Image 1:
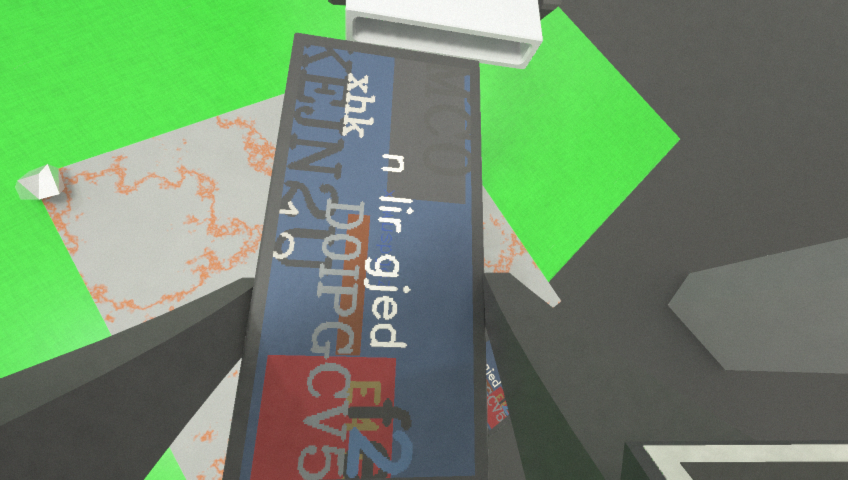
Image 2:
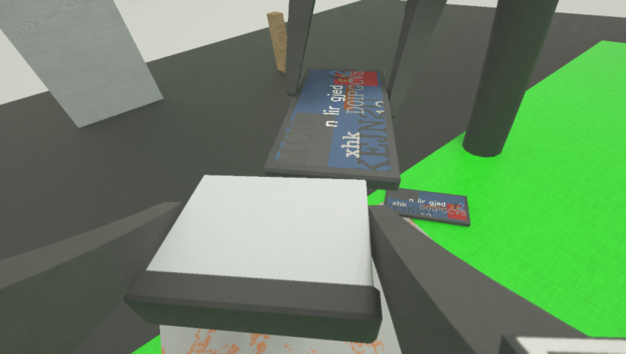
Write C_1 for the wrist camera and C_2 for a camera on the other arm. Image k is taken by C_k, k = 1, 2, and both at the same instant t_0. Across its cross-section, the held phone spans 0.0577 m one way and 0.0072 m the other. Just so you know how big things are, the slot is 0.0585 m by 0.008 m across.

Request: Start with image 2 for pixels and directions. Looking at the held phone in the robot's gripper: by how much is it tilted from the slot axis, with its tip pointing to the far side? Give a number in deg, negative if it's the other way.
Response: 1
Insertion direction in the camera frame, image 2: [-0.10, 0.65, -0.75]
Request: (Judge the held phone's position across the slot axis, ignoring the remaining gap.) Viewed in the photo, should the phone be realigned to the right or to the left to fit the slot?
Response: Left
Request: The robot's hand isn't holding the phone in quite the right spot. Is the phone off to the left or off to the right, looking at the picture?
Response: It's off to the right.
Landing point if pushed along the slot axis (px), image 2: (328, 192)
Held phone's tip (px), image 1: (389, 53)
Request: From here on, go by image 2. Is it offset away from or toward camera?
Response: Toward
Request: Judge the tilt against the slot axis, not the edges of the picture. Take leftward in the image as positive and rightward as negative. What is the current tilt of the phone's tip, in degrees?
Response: 2°
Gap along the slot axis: 6.9 mm
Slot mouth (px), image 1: (444, 42)
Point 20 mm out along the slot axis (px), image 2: (291, 160)
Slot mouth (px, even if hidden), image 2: (284, 189)
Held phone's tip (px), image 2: (329, 181)
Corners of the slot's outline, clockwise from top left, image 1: (355, 18), (531, 46), (520, 63), (354, 38)
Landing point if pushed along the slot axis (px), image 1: (390, 35)
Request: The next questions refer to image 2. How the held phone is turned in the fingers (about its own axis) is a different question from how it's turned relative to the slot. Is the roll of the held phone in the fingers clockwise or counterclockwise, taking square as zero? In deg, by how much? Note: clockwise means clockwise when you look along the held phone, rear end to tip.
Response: 12 degrees clockwise
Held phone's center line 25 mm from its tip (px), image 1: (385, 120)
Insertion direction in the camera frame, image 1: [-0.01, -0.96, 0.28]
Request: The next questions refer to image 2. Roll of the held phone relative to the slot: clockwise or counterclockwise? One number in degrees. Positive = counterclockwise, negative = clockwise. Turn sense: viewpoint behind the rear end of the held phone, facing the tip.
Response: 2
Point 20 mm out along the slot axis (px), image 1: (446, 93)
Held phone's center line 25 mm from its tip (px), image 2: (334, 147)
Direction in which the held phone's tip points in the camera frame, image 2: [-0.14, 0.65, -0.74]
